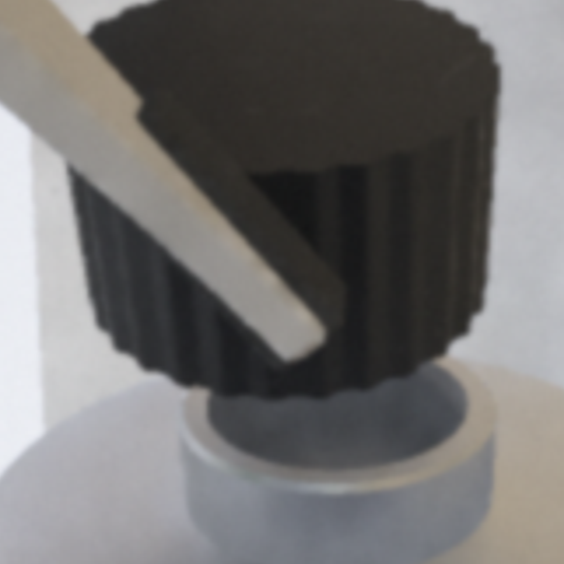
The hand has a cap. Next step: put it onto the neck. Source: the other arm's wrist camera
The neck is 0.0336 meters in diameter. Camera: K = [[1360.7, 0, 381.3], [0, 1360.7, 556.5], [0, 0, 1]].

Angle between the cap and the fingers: 40°
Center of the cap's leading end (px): [289, 280]
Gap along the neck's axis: 14.4 mm
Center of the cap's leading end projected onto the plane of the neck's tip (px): [294, 410]
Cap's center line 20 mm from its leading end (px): [279, 84]

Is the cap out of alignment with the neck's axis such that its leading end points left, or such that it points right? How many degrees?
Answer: 0°

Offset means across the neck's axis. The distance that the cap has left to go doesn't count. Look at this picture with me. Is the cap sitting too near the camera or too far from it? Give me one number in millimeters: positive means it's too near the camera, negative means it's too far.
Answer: +1.6 mm

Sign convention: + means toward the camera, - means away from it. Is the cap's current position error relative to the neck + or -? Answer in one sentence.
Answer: The error is +.
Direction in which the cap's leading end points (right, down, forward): [0.00, 0.72, 0.69]
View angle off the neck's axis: 61°

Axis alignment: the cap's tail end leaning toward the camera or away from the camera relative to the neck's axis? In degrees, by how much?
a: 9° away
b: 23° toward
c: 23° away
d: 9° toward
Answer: d

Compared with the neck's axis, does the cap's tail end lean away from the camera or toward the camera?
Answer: Toward
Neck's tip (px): [337, 401]
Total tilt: 9°
